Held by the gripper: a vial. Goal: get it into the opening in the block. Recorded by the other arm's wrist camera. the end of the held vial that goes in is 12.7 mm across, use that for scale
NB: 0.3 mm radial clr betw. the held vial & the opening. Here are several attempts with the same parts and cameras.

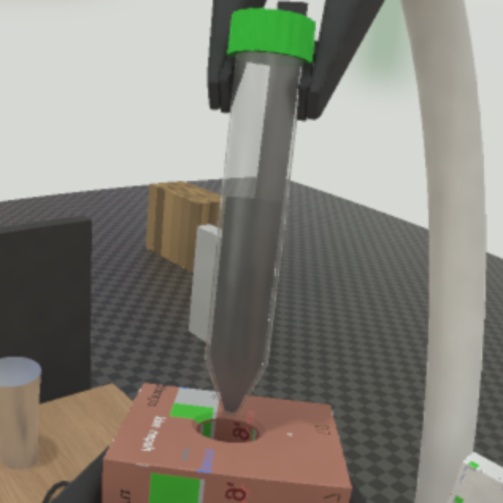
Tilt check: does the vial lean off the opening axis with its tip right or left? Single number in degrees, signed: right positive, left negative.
0
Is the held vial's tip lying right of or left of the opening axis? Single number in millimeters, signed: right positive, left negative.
0.0
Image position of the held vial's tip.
[230, 413]
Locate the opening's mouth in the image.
[228, 426]
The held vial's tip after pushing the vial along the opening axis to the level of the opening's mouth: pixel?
[228, 426]

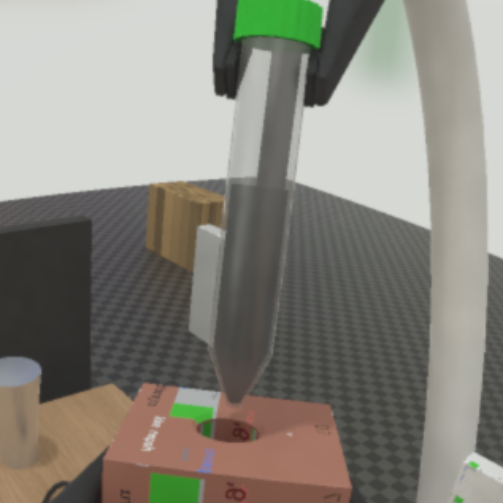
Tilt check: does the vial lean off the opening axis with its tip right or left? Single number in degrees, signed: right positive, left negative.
0
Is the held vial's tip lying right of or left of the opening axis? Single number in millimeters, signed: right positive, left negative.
0.5
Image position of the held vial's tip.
[233, 404]
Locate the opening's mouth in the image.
[228, 426]
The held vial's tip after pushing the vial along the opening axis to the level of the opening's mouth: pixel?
[230, 429]

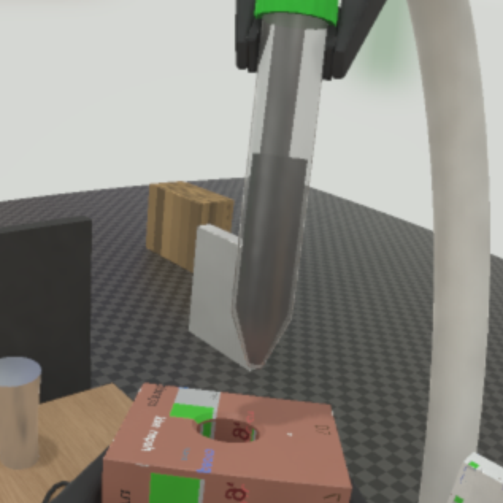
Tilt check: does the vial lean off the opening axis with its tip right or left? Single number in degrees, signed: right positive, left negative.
0
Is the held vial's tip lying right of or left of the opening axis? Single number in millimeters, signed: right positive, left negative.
3.9
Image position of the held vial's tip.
[254, 366]
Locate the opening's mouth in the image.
[228, 426]
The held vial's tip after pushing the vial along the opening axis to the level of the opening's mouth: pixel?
[248, 418]

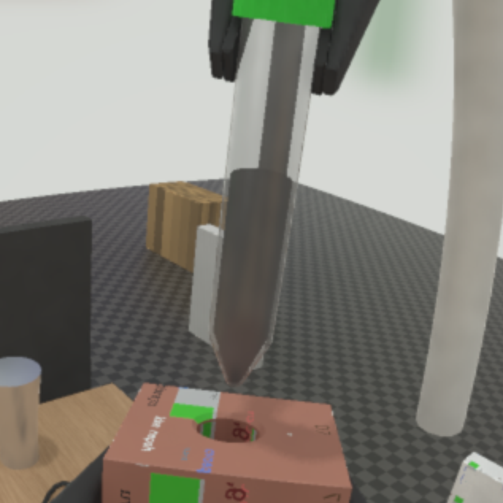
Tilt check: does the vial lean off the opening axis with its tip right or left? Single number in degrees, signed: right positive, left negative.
-1
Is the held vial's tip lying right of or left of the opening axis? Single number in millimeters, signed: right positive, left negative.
0.1
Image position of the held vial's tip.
[234, 382]
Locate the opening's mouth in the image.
[228, 426]
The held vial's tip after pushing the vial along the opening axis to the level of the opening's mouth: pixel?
[229, 423]

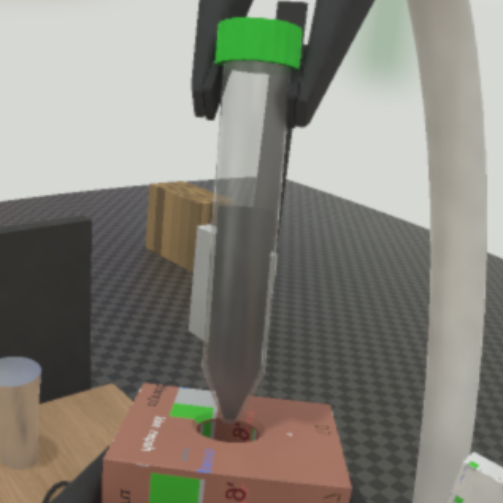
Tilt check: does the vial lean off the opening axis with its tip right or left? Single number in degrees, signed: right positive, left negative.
2
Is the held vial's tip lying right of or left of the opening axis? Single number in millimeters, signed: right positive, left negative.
0.0
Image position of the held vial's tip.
[229, 420]
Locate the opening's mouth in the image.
[228, 426]
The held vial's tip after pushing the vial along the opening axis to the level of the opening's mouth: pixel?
[228, 426]

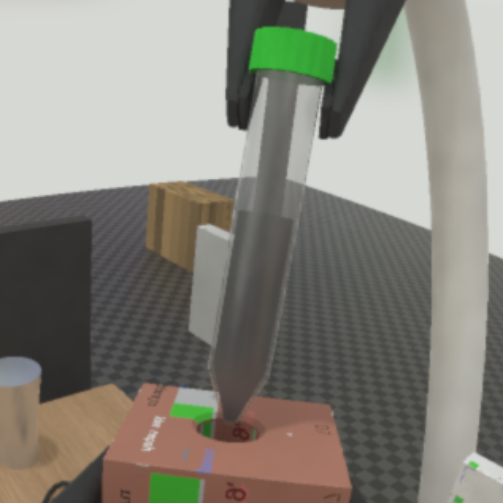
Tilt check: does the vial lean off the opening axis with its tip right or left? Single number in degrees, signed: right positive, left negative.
-3
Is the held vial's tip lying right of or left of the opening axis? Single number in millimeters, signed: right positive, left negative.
0.1
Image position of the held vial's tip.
[229, 422]
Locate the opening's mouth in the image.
[228, 426]
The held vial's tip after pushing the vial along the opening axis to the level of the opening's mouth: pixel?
[229, 423]

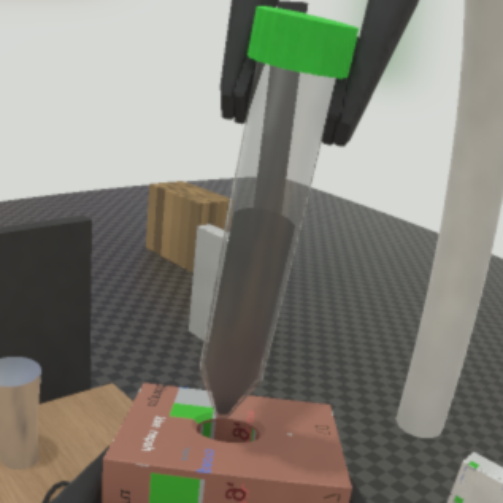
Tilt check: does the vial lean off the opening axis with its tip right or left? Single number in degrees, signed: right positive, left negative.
-5
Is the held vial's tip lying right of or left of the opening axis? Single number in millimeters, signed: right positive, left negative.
-1.7
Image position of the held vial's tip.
[221, 413]
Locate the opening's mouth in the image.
[228, 426]
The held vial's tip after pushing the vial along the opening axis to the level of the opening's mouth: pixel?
[220, 424]

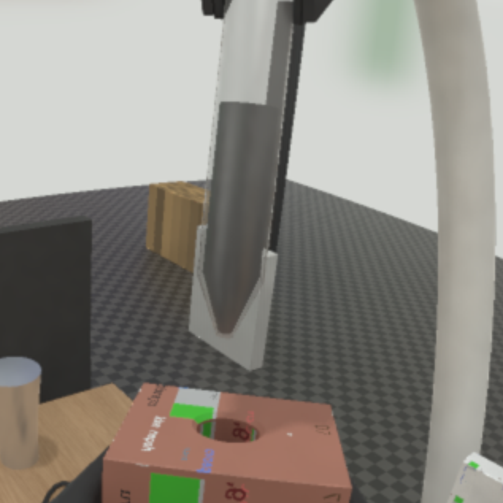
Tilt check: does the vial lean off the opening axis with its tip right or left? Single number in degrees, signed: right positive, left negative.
0
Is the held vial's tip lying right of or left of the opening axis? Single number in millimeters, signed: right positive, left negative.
-2.8
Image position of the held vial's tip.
[224, 336]
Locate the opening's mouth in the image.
[228, 426]
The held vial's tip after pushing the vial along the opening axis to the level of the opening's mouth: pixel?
[214, 432]
